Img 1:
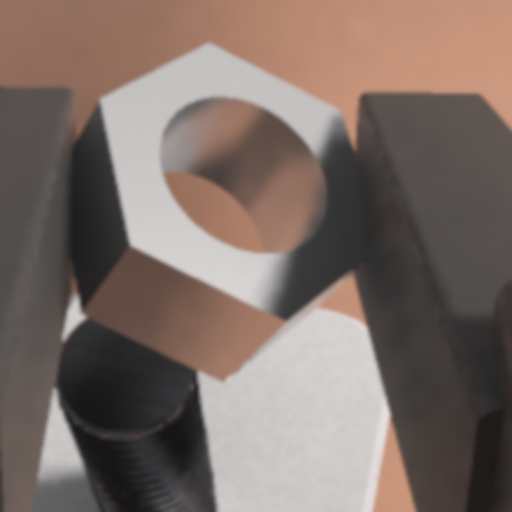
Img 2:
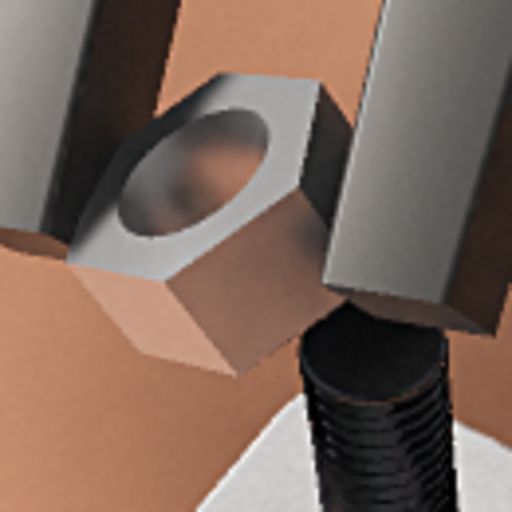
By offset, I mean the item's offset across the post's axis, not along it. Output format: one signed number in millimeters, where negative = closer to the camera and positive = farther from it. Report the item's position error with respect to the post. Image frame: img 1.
3
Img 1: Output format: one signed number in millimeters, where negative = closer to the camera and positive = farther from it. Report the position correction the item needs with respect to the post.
-3
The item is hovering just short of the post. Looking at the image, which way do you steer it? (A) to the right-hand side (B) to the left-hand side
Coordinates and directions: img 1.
B
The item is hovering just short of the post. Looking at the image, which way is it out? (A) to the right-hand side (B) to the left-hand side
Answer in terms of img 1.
A
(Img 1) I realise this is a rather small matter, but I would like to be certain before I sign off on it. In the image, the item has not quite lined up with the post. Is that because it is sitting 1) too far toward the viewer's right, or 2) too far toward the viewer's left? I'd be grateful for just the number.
1
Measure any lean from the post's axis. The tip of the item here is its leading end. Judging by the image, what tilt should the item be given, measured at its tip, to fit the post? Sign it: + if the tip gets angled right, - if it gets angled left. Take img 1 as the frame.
25.7°
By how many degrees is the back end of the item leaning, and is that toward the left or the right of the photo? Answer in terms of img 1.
25.7°, toward the right.
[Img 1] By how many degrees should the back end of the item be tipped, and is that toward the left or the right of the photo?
25.7°, toward the left.
